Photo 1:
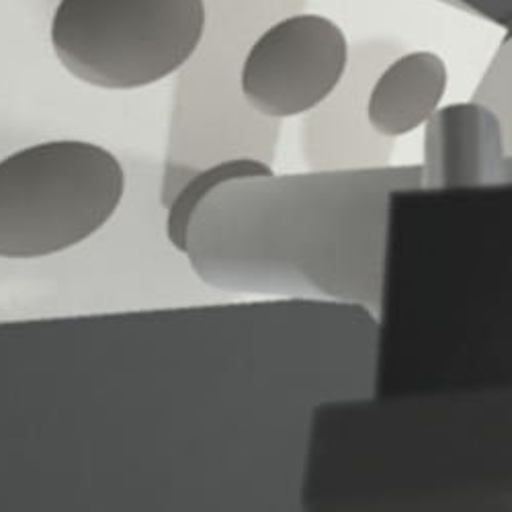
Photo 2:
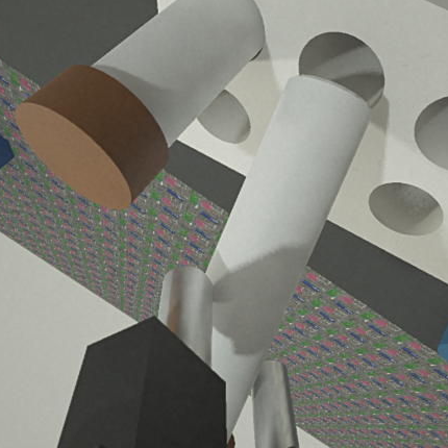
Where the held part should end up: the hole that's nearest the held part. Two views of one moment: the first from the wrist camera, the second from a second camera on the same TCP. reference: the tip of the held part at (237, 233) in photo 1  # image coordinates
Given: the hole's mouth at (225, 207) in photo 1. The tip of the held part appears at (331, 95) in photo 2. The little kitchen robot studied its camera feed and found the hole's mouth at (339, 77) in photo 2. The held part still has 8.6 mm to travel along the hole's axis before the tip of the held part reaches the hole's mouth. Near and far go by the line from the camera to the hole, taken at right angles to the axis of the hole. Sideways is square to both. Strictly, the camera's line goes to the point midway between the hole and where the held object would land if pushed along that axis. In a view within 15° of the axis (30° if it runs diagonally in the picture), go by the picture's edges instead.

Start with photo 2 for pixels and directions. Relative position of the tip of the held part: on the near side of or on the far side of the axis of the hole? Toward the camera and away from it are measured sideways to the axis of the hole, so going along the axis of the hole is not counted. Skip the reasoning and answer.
near side
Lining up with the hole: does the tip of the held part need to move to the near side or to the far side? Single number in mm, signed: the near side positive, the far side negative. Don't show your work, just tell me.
-1.0
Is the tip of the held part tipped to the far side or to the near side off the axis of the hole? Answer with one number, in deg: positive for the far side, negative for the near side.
-33
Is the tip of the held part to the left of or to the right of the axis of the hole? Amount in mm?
0.9 mm right
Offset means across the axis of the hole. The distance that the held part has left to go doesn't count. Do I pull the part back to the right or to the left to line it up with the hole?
left
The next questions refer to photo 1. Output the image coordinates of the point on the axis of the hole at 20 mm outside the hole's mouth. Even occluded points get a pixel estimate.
(270, 263)
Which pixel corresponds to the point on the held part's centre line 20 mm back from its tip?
(296, 233)
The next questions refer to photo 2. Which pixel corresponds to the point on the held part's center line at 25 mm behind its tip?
(290, 188)
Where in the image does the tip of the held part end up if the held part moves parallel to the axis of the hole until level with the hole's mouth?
(344, 76)
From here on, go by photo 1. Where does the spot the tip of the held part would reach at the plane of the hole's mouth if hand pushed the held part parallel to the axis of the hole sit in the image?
(219, 210)
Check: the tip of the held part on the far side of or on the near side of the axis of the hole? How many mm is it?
0.4 mm to the near side
